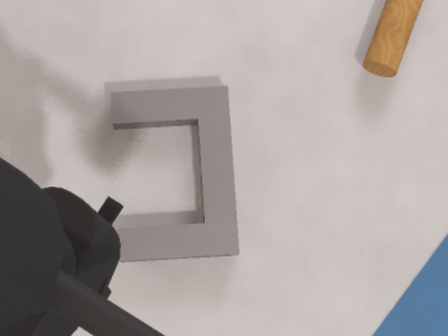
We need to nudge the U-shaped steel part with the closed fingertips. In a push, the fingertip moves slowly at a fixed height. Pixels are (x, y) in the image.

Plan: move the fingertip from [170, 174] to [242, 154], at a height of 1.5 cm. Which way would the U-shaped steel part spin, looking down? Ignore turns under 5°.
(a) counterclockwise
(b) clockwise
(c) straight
c
